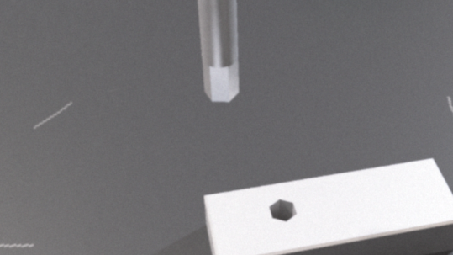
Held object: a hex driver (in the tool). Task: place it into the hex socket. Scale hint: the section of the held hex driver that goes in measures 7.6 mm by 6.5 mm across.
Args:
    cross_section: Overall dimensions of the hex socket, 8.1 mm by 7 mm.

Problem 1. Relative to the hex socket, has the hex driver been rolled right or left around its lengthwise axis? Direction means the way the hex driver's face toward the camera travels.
right
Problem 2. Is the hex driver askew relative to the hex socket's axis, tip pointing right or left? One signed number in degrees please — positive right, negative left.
0.3
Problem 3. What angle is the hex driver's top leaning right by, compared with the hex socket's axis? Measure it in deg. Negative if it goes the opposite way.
-0.3
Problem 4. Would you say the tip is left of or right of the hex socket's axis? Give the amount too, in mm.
left, 15 mm
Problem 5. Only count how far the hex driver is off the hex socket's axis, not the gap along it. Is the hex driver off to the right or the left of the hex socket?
It's off to the left.
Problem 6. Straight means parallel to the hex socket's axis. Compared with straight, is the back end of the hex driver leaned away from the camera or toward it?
Away from the camera
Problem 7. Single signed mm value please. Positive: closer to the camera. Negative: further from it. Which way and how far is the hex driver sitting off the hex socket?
3
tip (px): [221, 93]
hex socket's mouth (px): [282, 210]
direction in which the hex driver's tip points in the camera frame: [0.00, 0.75, 0.67]
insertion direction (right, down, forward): [-0.01, 0.72, 0.69]
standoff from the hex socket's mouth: 46 mm
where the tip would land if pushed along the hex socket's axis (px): [227, 220]
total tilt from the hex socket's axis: 2.1°
